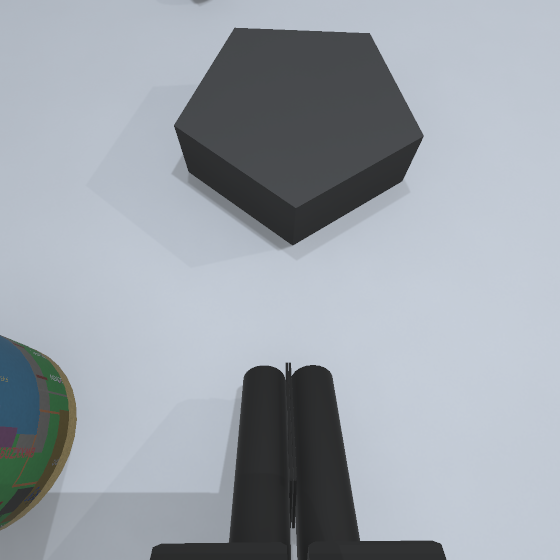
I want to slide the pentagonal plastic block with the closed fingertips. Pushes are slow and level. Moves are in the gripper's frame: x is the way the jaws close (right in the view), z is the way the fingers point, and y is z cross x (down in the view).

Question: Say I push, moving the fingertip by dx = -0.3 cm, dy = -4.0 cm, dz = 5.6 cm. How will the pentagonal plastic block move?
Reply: It slides along with almost no turn.
